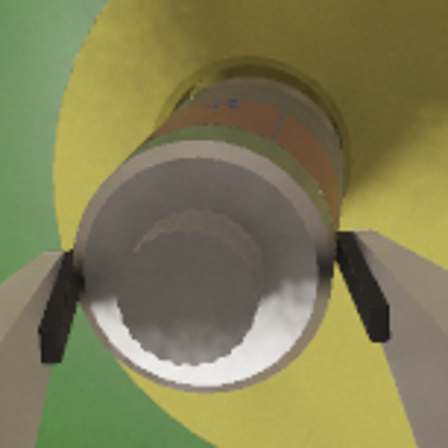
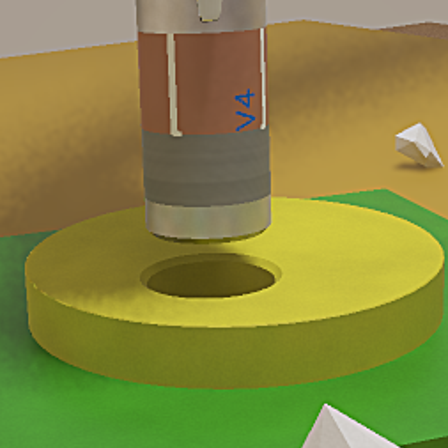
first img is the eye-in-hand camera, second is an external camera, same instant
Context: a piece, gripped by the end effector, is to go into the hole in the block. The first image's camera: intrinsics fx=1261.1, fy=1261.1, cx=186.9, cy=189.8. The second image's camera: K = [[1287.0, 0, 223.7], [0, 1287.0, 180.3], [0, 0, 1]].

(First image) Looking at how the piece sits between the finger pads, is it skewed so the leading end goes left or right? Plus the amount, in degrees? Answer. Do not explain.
right, 8.3°
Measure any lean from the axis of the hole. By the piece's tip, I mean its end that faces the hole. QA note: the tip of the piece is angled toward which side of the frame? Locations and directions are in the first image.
Left
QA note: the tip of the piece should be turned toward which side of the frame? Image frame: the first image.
Right
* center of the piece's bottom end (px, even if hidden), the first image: [250, 169]
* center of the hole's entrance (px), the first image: [249, 157]
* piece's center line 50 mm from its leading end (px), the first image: [219, 232]
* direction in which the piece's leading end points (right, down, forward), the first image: [0.14, -0.21, 0.97]
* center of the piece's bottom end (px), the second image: [208, 230]
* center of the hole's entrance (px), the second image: [210, 274]
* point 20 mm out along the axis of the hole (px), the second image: [208, 208]
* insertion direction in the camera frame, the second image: [0.03, 0.97, 0.25]
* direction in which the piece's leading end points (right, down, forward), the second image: [0.03, 0.98, 0.19]
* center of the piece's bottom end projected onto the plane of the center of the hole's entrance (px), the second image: [210, 272]
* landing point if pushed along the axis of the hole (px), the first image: [259, 157]
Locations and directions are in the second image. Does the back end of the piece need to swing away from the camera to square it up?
No
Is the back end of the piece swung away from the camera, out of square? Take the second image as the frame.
Yes
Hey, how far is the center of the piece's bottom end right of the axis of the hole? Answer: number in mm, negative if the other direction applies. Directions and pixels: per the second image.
-0.2
